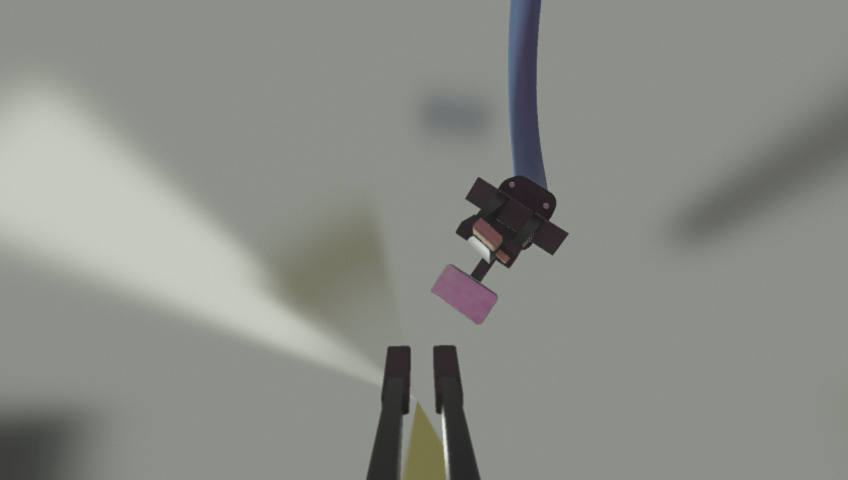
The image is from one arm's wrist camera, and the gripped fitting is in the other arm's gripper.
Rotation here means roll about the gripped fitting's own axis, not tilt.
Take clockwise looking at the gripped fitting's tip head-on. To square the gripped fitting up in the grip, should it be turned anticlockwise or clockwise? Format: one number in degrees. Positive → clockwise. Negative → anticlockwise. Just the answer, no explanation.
-9
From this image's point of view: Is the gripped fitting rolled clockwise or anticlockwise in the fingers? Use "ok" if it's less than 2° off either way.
Clockwise
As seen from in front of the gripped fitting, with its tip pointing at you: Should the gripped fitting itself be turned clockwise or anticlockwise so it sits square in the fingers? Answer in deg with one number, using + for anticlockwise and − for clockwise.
9
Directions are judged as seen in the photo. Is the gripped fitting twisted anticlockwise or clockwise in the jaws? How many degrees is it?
Clockwise, 9°
